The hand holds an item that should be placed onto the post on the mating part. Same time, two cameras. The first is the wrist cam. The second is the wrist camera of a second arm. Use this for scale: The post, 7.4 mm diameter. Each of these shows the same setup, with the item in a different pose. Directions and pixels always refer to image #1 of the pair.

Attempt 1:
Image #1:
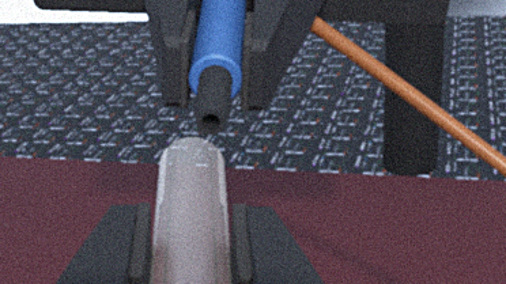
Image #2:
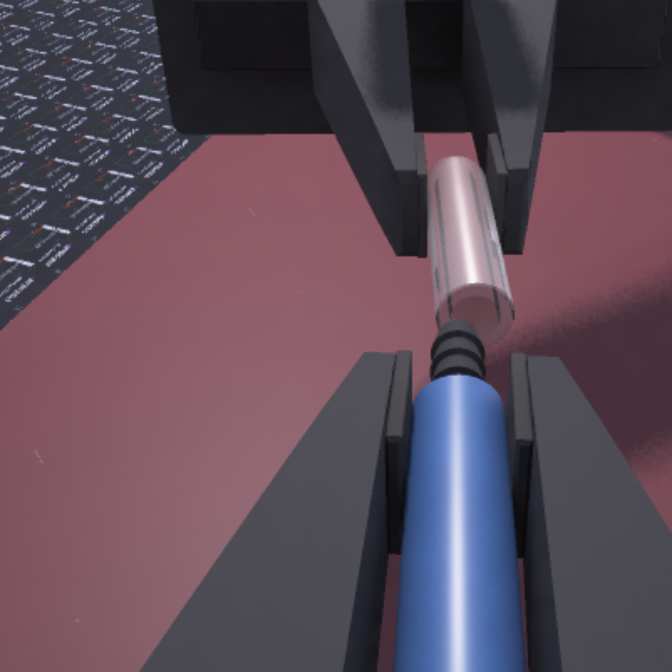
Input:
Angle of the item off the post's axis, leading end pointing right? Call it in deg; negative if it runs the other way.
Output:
-3
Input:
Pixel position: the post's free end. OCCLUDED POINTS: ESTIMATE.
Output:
(210, 122)
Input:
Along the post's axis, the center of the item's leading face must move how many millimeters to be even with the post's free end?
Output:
11.7 mm

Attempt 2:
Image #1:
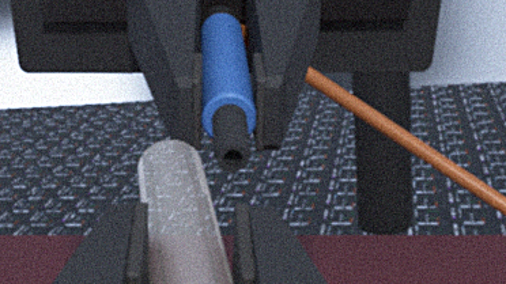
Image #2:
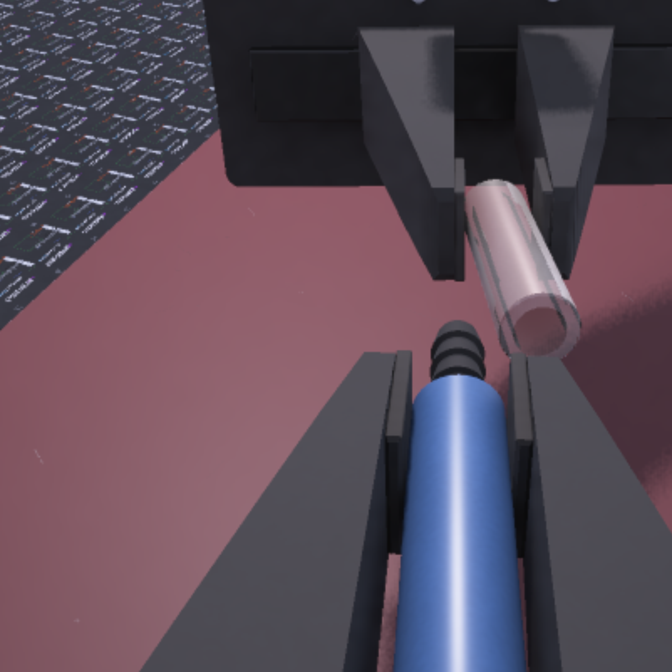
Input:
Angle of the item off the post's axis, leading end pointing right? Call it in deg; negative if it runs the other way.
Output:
-6
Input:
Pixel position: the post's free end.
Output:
(233, 158)
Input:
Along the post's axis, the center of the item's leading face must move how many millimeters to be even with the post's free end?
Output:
3.2 mm

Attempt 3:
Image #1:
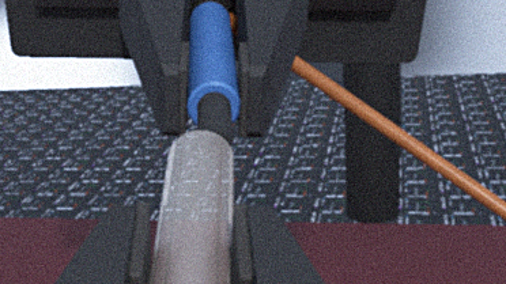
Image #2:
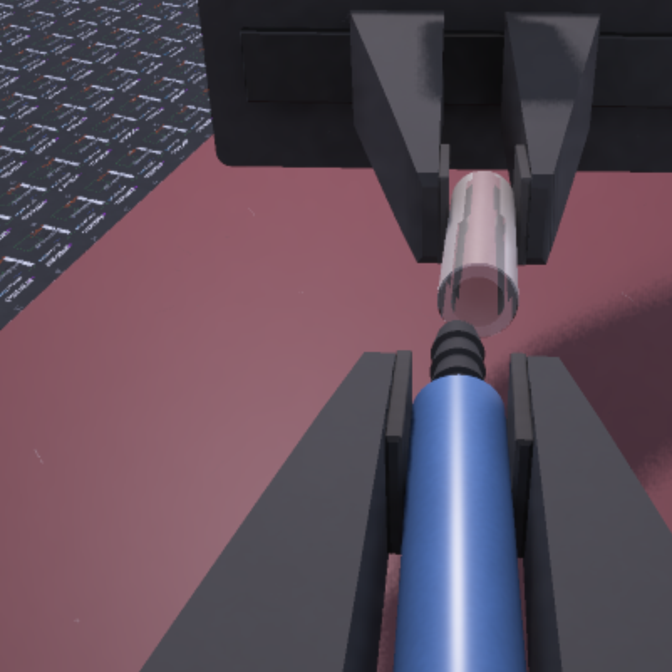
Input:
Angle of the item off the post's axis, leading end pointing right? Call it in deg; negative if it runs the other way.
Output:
3
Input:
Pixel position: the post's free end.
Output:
(215, 145)
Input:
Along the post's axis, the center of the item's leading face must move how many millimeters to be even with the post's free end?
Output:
8.6 mm
